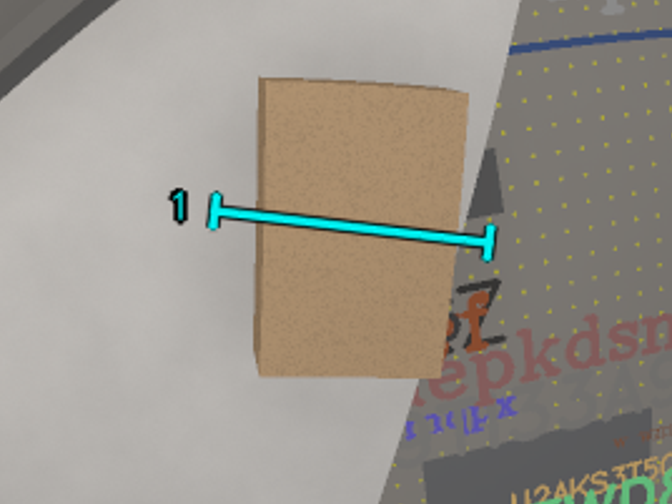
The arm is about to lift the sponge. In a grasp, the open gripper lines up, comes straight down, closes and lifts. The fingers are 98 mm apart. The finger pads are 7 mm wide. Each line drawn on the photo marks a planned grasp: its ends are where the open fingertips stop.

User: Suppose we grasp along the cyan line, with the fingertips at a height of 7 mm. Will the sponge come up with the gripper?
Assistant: No
